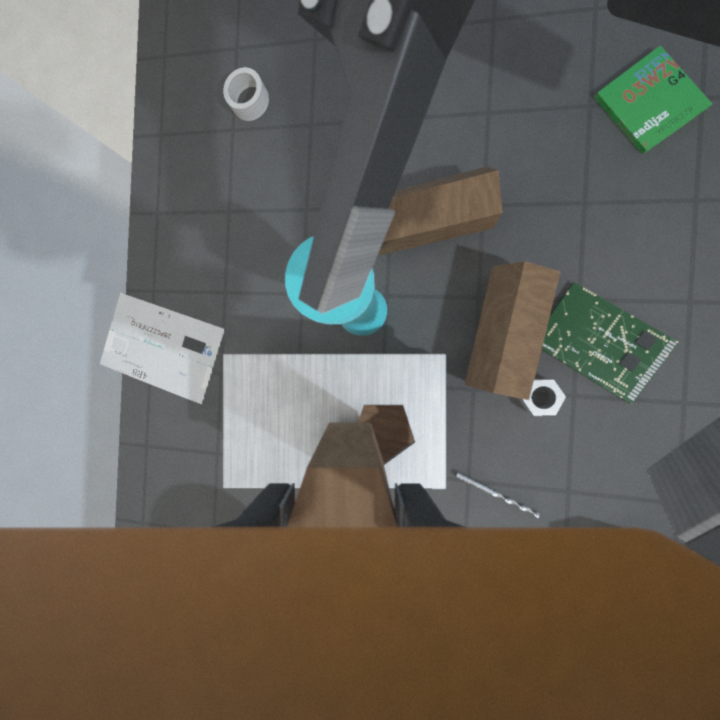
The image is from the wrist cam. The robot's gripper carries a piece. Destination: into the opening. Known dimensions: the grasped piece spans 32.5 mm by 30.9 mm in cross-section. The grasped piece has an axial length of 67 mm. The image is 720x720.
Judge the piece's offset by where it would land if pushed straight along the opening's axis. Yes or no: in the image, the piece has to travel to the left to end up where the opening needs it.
No
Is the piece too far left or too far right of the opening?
left
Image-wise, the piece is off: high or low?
Low
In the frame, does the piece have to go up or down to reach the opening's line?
It has to go up in the frame.
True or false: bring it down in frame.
False
